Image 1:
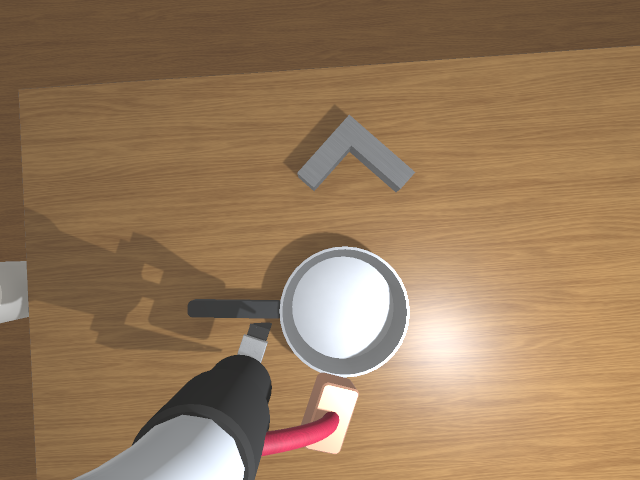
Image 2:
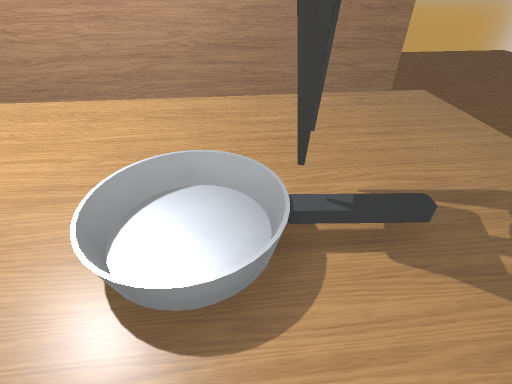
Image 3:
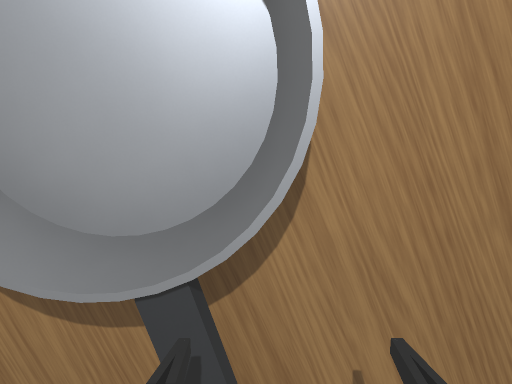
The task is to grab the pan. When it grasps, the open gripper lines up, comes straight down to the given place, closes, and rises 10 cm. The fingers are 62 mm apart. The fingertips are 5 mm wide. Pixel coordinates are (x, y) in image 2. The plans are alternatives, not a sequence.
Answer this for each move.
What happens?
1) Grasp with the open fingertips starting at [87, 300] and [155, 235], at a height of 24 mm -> It swings in the fingers, since they grip too far from its center of mass.
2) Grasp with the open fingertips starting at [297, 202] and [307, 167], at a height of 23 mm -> A finger hits the pan on the way in.
